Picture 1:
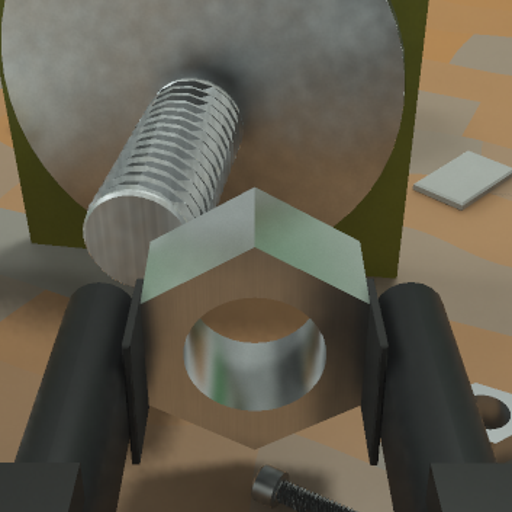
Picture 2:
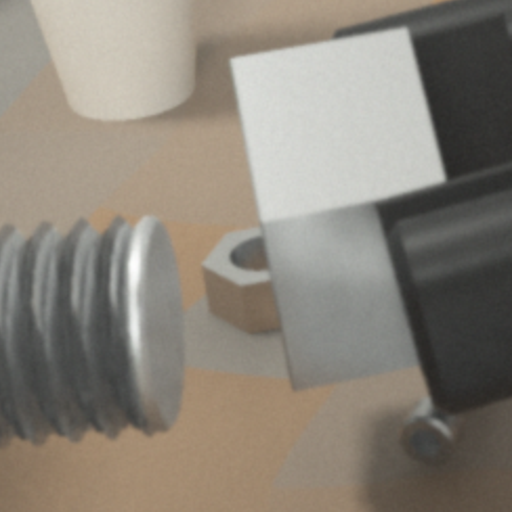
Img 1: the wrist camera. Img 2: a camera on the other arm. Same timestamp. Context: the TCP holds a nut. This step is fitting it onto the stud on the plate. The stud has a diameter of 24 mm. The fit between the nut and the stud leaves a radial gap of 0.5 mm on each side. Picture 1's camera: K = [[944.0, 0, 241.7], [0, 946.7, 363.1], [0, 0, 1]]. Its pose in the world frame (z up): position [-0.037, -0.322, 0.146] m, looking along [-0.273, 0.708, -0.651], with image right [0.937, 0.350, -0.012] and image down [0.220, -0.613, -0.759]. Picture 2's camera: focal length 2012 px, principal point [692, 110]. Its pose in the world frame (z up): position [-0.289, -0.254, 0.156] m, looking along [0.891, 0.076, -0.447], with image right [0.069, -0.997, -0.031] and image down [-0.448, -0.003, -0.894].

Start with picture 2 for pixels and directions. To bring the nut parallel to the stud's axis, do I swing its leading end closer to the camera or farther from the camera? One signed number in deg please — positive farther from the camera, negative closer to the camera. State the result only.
8
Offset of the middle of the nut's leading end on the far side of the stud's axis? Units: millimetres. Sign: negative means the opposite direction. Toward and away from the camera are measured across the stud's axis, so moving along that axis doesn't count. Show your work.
Picture 2: leading end at [260, 227], stud at [165, 323]
Picture 1: leading end at [254, 291], stud at [137, 243]
Let g be the gap along the axis, d the offset away from picture 2's camera, and s the offset downward in picture 2
s ≈ -9.8 mm
In picture 2 it looks 11.5 mm out along the axis: 0.98 g + 0.18 d = 11.5
In picture 1 it looks 23.8 mm across the axis (right is positive): 1.0 d - 0.07 s = 23.8
Solving: g = 7.5 mm, d = 23.1 mm
=> 23.1
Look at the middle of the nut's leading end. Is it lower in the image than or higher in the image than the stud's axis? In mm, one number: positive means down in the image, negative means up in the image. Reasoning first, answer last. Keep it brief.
Leading end at [260, 227], stud at [165, 323]
Gap along the axis ≈ 7.4 mm
Pushed straight on, it lands at [196, 232]
Its miss has a component of 87.6 px up in the image
Scale that way ≈ 8.92 px/mm
Offset = 87.6 / 8.92 = 9.8 mm
=> -9.8
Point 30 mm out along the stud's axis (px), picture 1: [92, 337]
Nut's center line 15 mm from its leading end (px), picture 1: [254, 338]
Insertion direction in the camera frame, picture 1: [0.18, -0.64, 0.74]
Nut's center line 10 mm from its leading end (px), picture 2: [345, 211]
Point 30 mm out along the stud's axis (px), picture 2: [449, 300]
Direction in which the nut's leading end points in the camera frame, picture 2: [-0.96, 0.18, -0.21]
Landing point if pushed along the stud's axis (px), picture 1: [261, 268]
